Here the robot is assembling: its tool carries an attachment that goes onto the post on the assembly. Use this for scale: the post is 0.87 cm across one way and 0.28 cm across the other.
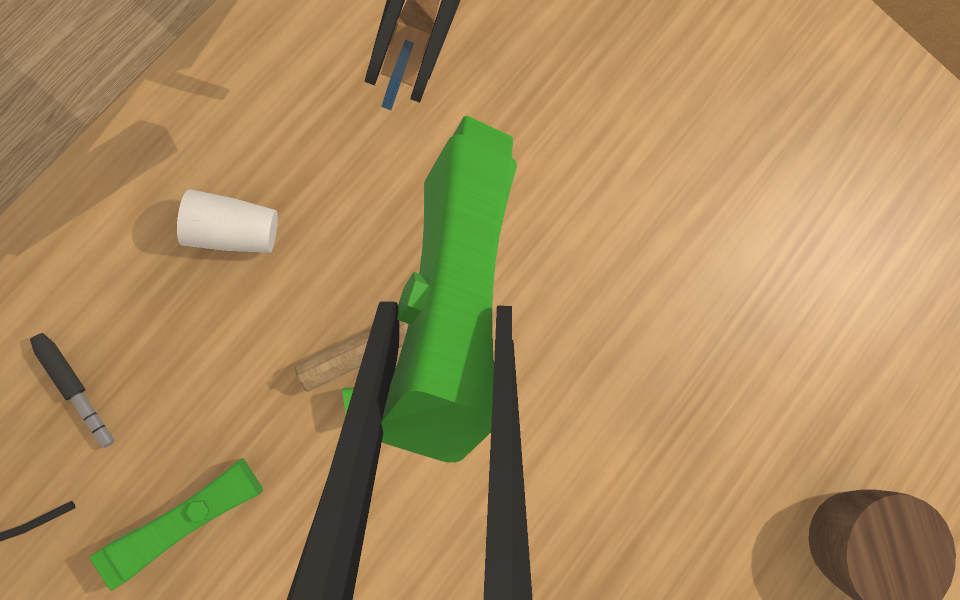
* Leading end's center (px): (472, 153)
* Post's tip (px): (391, 93)
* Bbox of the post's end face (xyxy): [381, 75, 401, 110]
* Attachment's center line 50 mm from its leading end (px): (451, 304)
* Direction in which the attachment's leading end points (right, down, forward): [0.08, -0.75, 0.66]
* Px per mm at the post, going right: 4.0
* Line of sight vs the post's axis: 18°
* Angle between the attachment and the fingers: 11°
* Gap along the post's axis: 11 mm
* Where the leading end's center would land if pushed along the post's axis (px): (473, 138)

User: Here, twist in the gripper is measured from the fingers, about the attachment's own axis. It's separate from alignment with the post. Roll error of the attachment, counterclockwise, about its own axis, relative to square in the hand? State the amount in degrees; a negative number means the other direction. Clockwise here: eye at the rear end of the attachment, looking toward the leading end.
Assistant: -26

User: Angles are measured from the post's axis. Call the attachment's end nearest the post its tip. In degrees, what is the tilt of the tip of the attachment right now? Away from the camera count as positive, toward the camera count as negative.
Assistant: -17°

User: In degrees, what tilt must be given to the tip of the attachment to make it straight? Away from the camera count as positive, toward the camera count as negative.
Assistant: +17°

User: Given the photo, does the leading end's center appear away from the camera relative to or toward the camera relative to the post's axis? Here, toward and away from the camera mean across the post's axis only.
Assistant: Away

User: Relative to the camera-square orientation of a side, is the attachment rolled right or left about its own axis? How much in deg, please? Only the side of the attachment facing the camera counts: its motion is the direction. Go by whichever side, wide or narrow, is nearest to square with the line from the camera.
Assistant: Right, 20°

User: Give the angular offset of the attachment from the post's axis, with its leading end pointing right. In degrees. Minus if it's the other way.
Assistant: 1

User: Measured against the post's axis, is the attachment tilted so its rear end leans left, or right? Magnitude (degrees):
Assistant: Left, 1°

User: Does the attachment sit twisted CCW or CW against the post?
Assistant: It sits twisted 6° CW.

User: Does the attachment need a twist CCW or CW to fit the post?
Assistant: It needs a 6° twist CCW.
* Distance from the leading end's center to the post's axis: 24 mm
